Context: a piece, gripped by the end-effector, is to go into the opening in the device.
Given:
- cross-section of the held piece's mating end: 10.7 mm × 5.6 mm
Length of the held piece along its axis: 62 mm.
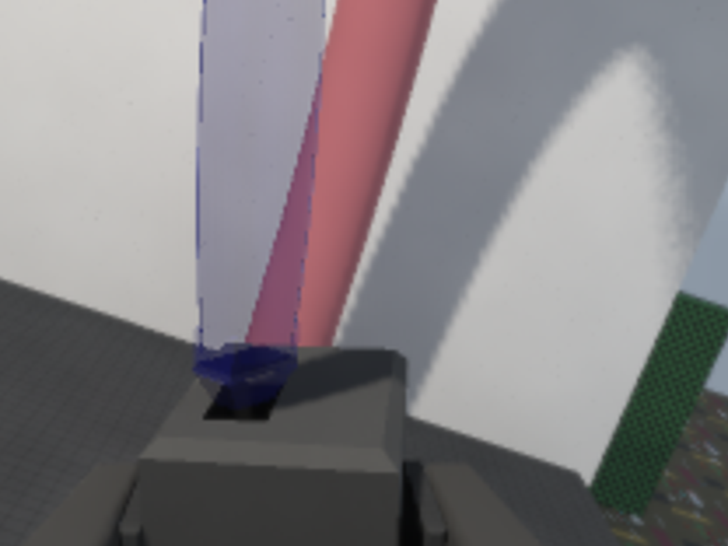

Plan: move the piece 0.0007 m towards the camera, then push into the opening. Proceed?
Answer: Not yet. That move goes the wrong way. Tilt the piece's tail end 4° left, pivoting on its leading end. Twist it 32° counterclockwise, as seen from its tail end. Shift the piece 0.0007 m away from the camera. Then guide it straight in.
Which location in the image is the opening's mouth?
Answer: (245, 400)
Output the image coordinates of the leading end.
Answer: (244, 399)
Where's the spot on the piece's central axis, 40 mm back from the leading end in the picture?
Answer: (263, 28)
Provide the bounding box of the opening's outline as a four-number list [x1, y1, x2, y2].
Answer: [201, 381, 284, 422]
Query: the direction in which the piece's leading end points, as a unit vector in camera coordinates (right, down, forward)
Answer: [-0.06, 0.97, 0.22]
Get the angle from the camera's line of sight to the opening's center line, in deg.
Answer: 70°
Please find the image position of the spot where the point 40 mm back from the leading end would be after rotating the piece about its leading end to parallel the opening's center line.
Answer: (239, 27)
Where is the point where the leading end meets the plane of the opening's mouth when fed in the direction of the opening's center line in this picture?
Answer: (244, 402)
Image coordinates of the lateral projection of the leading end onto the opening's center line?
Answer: (245, 397)
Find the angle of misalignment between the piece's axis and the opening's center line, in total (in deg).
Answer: 4°
